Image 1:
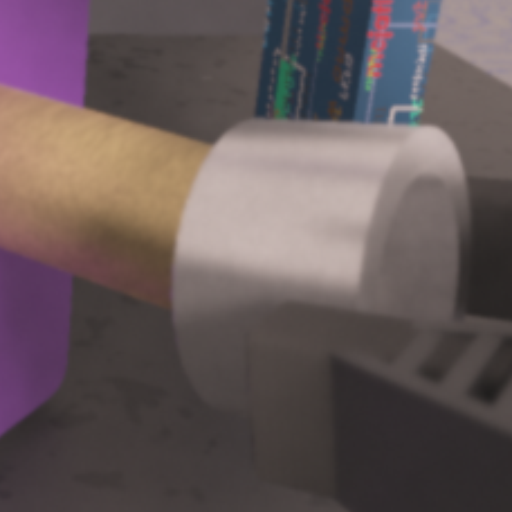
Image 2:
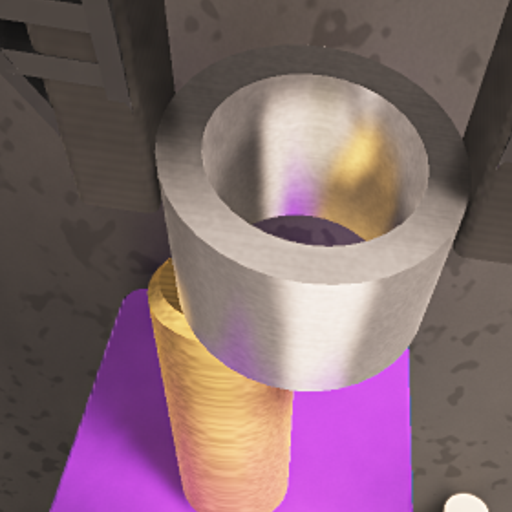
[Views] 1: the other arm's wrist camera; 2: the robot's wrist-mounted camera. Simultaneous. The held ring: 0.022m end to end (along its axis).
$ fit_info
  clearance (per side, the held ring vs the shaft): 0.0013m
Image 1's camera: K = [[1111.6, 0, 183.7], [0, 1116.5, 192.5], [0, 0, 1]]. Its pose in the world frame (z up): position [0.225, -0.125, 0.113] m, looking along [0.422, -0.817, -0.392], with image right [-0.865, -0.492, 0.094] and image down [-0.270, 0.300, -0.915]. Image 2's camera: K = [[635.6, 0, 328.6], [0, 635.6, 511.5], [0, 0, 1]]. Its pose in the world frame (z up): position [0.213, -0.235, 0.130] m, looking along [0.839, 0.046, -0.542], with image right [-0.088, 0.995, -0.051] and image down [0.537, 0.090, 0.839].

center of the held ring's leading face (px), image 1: (250, 265)
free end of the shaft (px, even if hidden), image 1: (261, 250)
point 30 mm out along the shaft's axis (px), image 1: (480, 322)
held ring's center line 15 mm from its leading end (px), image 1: (364, 279)
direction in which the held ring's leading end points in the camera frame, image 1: [-0.85, -0.08, 0.53]
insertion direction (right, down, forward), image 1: [-0.87, -0.27, 0.42]
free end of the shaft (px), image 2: (223, 281)
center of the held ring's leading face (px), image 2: (303, 284)
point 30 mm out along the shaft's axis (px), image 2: (209, 56)
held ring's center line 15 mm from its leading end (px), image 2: (312, 202)
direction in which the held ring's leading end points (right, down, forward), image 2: [-0.11, 0.34, 0.93]
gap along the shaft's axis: 4.0 mm
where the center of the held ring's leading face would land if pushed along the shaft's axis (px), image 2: (301, 306)
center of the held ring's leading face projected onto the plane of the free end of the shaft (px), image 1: (221, 255)
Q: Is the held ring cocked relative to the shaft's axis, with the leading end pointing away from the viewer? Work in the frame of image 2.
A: yes
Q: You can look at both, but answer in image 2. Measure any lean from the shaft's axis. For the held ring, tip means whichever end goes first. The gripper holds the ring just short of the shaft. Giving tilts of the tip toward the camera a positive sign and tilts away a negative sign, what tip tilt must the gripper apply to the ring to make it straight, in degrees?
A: +13°
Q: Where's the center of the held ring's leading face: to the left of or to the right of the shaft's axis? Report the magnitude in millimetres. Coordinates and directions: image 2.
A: 11.8 mm right
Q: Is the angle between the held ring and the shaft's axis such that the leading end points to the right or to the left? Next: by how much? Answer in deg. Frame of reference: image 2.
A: 1 degree left
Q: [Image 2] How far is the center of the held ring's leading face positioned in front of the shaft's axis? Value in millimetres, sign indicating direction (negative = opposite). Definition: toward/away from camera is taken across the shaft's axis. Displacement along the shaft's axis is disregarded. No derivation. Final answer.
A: +5.2
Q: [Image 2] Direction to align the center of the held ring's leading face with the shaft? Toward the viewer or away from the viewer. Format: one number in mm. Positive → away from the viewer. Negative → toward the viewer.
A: +5.2
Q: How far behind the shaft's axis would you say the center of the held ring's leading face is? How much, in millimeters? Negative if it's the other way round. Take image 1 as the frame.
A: -12.7
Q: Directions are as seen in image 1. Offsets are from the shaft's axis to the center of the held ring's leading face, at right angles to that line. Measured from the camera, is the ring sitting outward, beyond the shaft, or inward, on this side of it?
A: Inward
